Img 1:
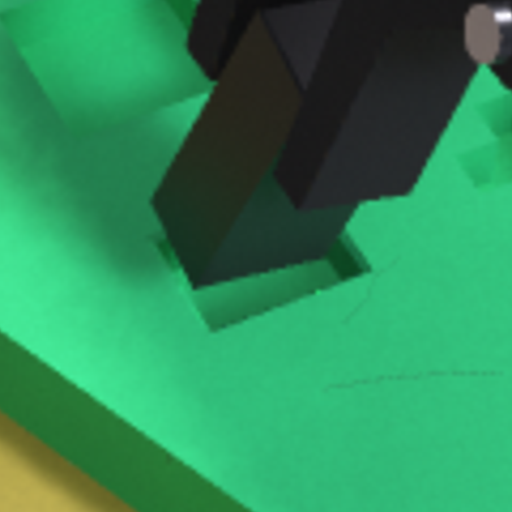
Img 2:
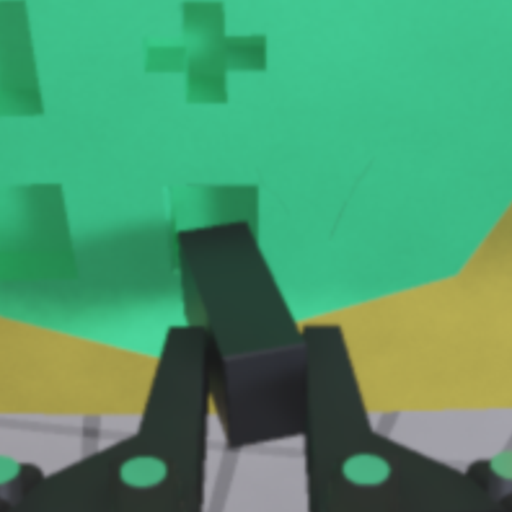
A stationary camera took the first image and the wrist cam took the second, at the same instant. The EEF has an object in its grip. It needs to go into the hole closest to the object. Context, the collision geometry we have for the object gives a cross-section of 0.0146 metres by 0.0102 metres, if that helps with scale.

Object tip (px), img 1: (235, 231)
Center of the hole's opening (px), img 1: (259, 253)
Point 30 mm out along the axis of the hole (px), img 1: (269, 38)
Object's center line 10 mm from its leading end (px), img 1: (270, 175)
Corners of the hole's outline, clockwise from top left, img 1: (154, 238), (305, 183), (364, 268), (210, 326)
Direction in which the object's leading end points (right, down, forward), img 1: [-0.30, 0.51, 0.81]
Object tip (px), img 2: (214, 267)
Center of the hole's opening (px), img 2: (213, 231)
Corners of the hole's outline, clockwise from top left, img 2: (168, 189), (253, 188), (254, 270), (175, 271)
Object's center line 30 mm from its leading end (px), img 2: (264, 392)
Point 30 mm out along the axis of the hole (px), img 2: (208, 392)
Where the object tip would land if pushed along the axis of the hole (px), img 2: (214, 244)
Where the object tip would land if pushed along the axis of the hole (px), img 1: (234, 264)
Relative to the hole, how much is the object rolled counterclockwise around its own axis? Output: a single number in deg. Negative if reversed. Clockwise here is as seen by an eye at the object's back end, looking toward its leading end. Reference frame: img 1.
0
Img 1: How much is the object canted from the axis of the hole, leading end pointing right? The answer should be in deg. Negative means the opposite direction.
-18
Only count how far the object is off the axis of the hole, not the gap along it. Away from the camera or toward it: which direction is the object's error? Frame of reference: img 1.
Toward the camera.
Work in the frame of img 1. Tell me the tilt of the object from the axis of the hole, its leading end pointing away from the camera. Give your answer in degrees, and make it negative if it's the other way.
6
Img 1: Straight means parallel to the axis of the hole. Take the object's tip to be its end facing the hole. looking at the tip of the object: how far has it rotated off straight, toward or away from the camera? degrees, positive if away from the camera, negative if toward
+6°
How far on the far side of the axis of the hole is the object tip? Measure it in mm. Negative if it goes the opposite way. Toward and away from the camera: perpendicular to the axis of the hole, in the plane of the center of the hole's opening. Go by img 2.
2.8
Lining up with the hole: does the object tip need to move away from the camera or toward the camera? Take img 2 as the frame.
Toward
